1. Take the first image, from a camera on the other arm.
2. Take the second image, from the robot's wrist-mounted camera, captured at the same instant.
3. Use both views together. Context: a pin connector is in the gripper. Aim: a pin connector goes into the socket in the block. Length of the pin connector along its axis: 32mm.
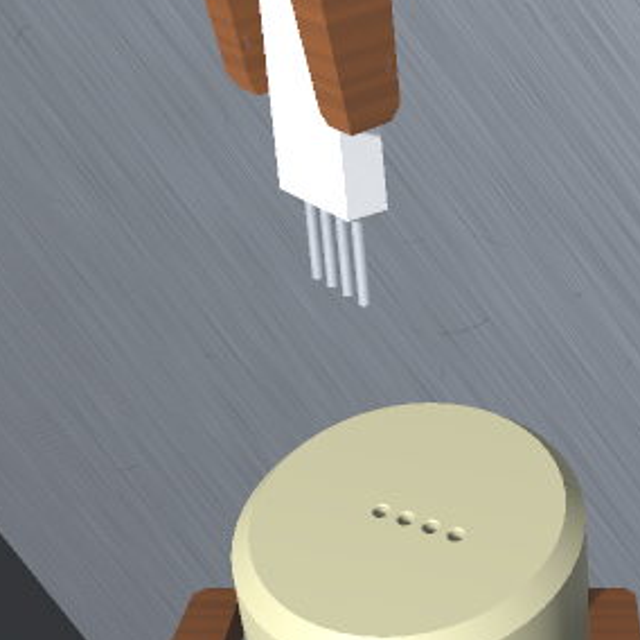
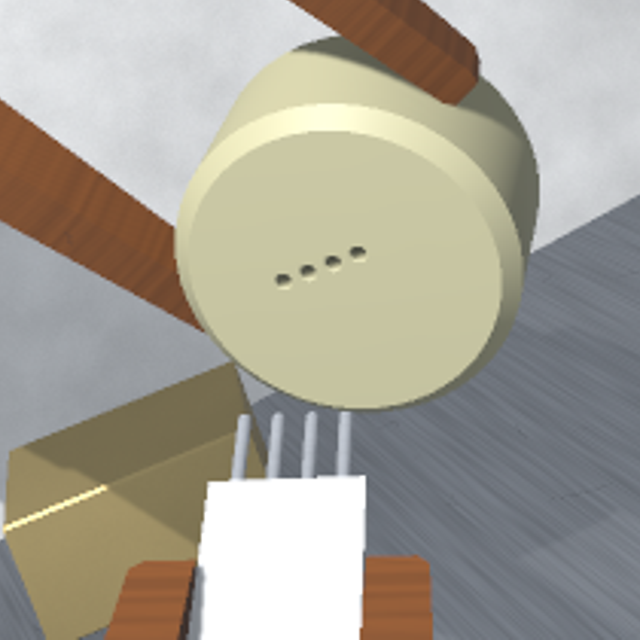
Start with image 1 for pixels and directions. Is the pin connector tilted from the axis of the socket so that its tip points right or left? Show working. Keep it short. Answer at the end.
Tip at (341, 289)
10 mm back along its center line: (329, 173)
If it were straight, that would be at (326, 183)
The difference has a component of 3.8 px right
At about 12.83 px/mm, that's 3.8 / 12.83 = 0.3 mm
Its back end leans asin(0.3 / 10) = 2° that way, so its tip points left
Answer: Left
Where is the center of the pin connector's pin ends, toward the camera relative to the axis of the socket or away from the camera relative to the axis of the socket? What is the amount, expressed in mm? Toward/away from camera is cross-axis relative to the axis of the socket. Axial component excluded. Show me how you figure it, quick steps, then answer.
Image 1: tip at (341, 289), socket at (418, 522)
Image 2: tip at (295, 417), socket at (320, 268)
Let g be the gap along the axis, d the offset away from image 1's camera, and s the offset to the right in image 1
s ≈ -3.9 mm
In image 1 it looks 18.8 mm out along the axis: 0.72 g + 0.69 d + 0.01 s = 18.8
In image 2 it looks 2.4 mm across the axis (right is positive): 0.99 d - 0.13 s = 2.4
Solving: g = 24.3 mm, d = 1.9 mm
Answer: Away, 1.9 mm
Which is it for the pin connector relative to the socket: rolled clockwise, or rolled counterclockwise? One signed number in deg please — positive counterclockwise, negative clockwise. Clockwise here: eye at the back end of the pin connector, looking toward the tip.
-26
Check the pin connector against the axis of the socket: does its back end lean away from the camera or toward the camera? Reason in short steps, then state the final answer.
If it were straight, the pin connector would be seen about 56° from end-on
It's seen about 67° from end-on
Its back end leans 67 - 56 = 11° away from the camera, so its tip points toward the camera
Answer: Away
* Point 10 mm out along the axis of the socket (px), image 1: (407, 433)
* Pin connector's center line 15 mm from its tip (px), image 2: (282, 577)
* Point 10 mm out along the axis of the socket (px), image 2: (294, 333)
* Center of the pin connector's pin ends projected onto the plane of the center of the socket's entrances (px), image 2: (358, 245)
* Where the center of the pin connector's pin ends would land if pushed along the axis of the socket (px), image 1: (372, 515)
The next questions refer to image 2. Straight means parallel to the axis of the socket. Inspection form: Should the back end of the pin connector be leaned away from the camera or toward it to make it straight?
The back end should be leaned 3° toward the camera.
